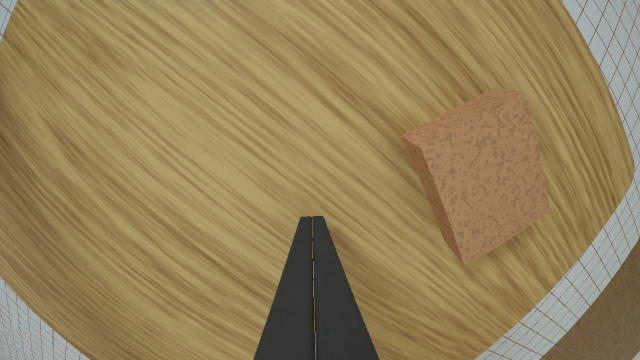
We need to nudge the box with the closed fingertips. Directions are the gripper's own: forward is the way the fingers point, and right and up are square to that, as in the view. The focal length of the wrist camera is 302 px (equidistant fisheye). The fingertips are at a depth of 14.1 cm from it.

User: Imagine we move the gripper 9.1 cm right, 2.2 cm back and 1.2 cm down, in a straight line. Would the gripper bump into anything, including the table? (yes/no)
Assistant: yes
